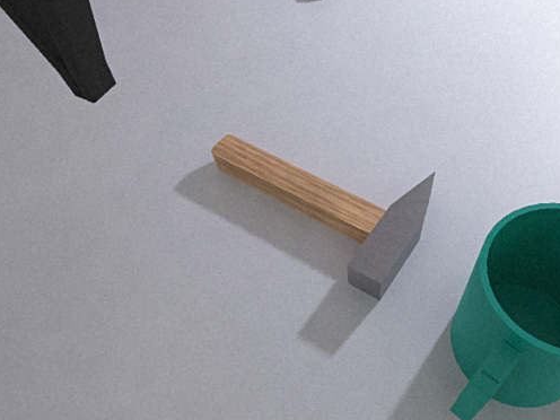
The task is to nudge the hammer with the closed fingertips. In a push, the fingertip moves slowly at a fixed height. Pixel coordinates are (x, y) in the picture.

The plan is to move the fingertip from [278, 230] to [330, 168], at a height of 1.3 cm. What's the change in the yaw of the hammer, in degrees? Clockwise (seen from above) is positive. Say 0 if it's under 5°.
35
